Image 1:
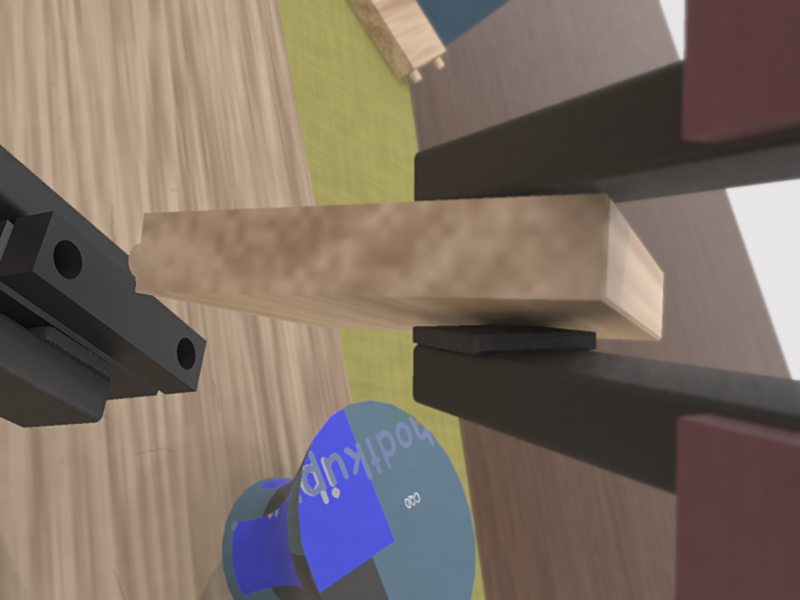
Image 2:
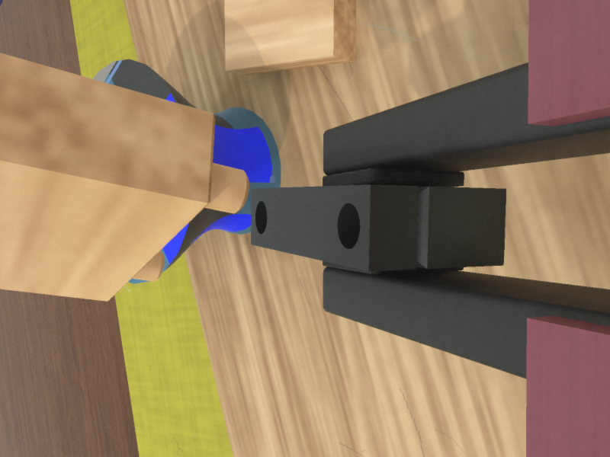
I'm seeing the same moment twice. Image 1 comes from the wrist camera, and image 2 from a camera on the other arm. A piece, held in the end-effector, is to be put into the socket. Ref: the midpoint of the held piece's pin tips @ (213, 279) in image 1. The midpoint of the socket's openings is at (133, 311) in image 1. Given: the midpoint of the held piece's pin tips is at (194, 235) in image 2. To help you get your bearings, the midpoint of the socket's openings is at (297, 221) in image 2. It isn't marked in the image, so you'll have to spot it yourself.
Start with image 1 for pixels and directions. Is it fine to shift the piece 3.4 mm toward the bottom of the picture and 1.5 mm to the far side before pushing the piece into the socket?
Not yet. Tilt the piece's rear end 7 deg toward the top of the picture and 8 deg to the far side, pivoting on its tip. Twist it 22 deg clockwise, as seen from its rear end. Then make that move, and guide it straight in.

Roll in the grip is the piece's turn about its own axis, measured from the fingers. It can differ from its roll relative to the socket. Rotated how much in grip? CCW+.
-9°

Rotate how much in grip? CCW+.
+9°
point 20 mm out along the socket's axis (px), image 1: (235, 297)
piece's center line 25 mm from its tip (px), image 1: (347, 280)
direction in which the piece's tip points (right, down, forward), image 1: [-0.90, -0.02, 0.43]
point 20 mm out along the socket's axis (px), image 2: (171, 221)
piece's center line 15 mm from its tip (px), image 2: (84, 215)
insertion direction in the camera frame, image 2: [0.91, -0.01, 0.42]
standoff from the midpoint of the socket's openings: 17.4 mm
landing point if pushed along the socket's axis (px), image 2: (305, 234)
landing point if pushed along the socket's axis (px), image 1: (124, 292)
